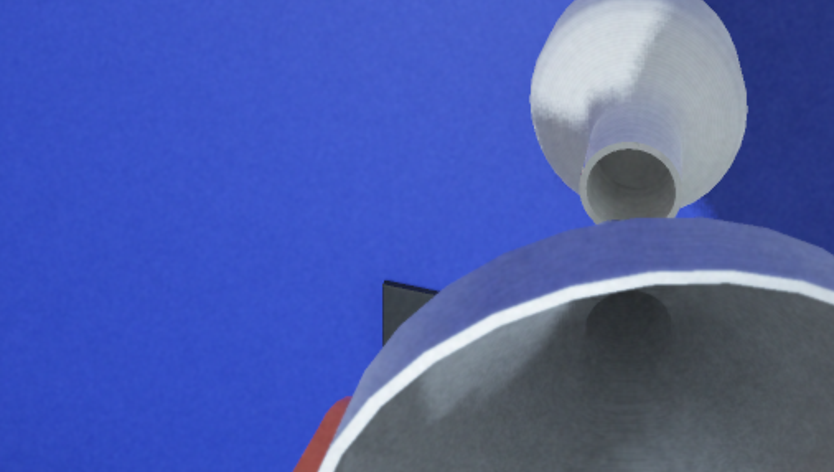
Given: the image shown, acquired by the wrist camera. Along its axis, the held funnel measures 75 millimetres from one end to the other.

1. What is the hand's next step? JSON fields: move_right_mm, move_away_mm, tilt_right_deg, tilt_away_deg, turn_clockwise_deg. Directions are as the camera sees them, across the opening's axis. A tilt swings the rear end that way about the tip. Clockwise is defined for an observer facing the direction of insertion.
{"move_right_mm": 1.7, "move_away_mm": -3.2, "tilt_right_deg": -7, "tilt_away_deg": 9, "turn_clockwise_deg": 0}
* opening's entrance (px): [631, 192]
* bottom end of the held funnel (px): [614, 250]
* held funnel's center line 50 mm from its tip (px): [643, 413]
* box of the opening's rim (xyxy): [586, 148, 675, 232]
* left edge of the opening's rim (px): [586, 185]
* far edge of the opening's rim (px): [626, 231]
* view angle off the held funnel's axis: 22.7°
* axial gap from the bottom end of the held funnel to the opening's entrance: 17.3 mm
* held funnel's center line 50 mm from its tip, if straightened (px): [588, 457]
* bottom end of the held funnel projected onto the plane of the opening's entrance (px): [620, 205]
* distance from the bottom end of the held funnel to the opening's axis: 3.7 mm
